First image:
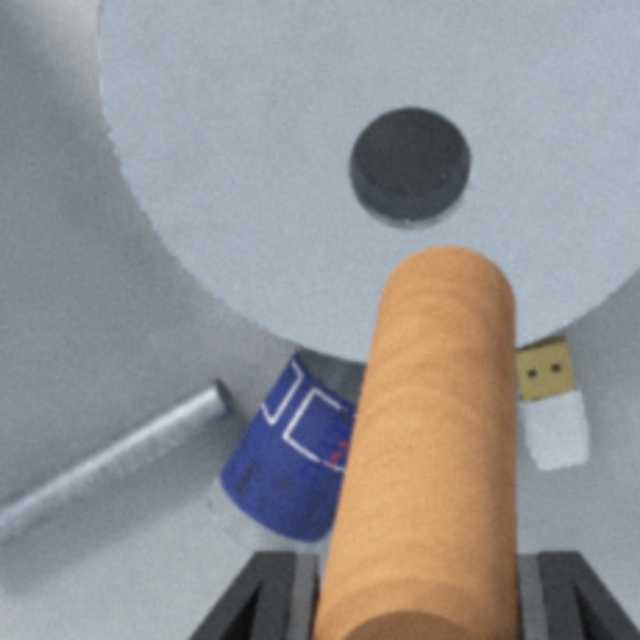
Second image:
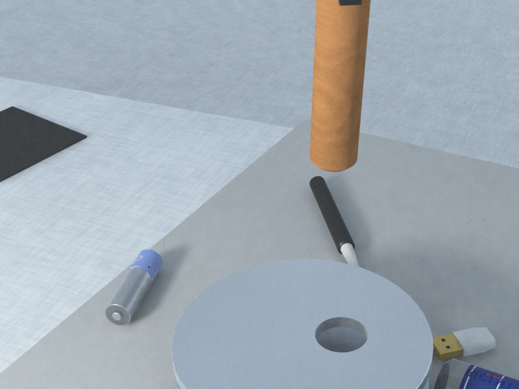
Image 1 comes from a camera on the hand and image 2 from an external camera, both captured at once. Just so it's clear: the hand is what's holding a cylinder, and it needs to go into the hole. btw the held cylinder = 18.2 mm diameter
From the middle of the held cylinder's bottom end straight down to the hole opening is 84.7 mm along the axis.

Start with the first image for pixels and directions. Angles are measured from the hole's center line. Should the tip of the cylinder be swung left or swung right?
It should be swung left.

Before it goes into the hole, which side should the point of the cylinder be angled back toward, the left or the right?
It should be angled back toward the left.

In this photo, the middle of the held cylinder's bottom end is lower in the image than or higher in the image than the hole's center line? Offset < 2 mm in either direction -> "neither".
higher

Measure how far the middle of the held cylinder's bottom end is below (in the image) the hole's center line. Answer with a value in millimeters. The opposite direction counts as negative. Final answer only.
-2.9

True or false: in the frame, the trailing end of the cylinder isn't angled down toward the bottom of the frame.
False

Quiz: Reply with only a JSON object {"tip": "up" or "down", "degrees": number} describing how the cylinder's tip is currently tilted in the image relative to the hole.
{"tip": "up", "degrees": 3}

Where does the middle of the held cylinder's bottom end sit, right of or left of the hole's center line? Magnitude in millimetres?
3.2 mm right
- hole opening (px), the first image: (411, 169)
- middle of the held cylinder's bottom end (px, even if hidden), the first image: (448, 304)
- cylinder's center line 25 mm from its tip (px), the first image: (440, 382)
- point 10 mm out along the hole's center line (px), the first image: (412, 183)
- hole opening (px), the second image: (341, 334)
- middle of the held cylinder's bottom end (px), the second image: (333, 161)
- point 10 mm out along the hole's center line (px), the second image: (341, 316)
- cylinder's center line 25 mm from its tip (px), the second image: (336, 104)
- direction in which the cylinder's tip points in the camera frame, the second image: [0.00, 0.81, 0.59]
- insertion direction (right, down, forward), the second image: [0.05, 0.85, 0.53]
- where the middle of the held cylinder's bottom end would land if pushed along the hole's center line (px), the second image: (334, 329)
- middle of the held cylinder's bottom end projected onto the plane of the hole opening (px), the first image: (428, 154)

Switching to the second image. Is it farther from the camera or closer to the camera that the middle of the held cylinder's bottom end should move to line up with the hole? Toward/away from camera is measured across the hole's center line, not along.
closer
